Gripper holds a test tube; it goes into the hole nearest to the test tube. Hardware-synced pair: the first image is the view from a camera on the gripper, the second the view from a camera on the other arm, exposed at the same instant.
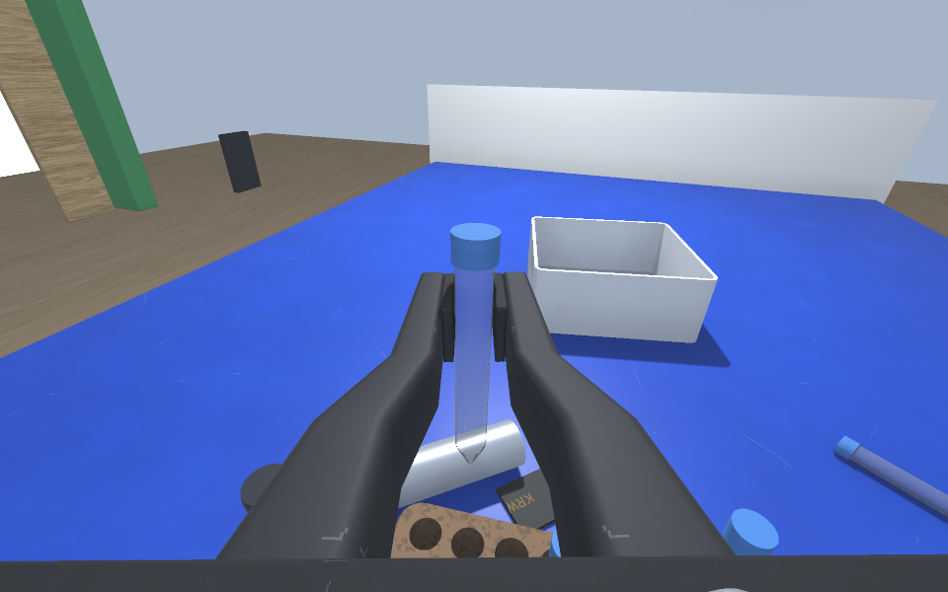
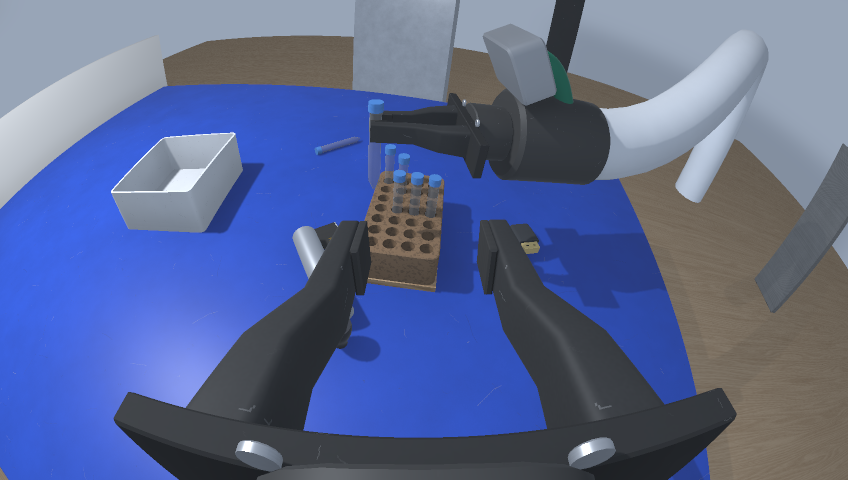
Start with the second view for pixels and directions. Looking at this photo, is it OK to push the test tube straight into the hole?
Yes. It's lined up and straight, so slide it straight in.
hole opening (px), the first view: (467, 543)
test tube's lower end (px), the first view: (470, 460)
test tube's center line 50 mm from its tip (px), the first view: (473, 307)
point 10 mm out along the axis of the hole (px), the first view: (467, 525)
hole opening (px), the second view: (374, 229)
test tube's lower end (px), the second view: (374, 188)
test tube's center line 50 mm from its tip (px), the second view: (375, 126)
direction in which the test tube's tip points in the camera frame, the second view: [-0.10, 0.73, 0.67]
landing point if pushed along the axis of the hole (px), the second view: (373, 228)
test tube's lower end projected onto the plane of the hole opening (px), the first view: (468, 541)
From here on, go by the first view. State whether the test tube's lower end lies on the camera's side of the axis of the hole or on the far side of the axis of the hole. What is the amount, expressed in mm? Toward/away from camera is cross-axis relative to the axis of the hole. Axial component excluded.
far side, 0.8 mm
